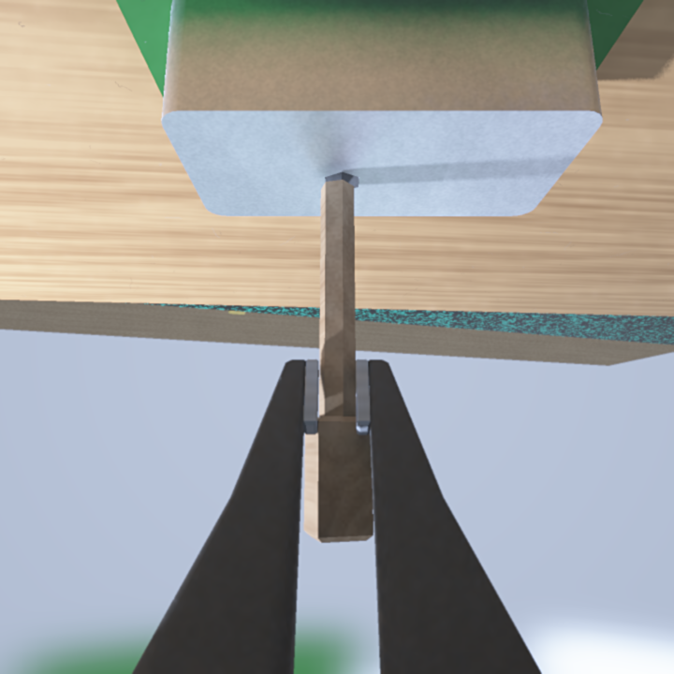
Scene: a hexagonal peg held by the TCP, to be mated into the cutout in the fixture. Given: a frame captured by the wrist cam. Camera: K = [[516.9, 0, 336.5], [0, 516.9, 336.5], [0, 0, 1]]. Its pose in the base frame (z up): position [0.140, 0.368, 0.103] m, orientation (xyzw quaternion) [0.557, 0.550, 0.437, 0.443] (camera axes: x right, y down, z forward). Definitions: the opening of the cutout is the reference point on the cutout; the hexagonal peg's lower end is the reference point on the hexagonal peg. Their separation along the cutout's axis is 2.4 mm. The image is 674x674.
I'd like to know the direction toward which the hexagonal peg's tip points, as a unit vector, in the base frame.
[0.00, 0.00, -1.00]
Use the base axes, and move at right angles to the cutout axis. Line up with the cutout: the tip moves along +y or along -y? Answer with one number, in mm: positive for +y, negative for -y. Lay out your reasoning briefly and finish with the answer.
Move right ≈ 1.0 mm, along [0.01, 1.00, 0.00]
Move farther from the camera ≈ 1.8 mm, along [1.00, -0.01, 0.00]
y: 1.0 × 1.0 + 1.8 × -0.01 = 1.0 mm
=> 1.0
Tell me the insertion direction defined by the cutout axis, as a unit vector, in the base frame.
[0.00, 0.00, -1.00]
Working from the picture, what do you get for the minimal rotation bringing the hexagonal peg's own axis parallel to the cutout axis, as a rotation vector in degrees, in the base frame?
[0, 0, 0]
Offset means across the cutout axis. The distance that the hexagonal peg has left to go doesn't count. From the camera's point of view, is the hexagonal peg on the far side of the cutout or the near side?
The near side
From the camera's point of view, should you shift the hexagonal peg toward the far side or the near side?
The far side
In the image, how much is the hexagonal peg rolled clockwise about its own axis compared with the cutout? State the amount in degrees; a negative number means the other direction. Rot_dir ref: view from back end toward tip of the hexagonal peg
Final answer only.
17
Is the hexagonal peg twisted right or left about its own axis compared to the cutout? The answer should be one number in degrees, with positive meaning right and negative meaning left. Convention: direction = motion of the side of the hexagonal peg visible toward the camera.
17
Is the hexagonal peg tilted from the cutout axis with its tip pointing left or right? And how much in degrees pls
0°
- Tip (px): (337, 188)
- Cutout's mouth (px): (342, 182)
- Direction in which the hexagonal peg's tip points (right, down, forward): [0.00, -0.97, 0.23]
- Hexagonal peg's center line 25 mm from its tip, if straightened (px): (337, 302)
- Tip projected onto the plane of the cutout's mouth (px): (337, 177)
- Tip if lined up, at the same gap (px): (342, 192)
